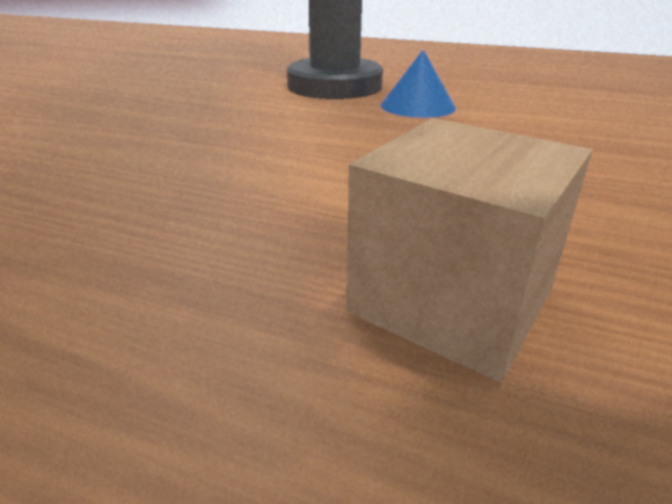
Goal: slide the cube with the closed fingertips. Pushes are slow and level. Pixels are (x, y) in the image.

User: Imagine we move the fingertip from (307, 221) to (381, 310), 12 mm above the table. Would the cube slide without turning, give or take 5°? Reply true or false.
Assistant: false
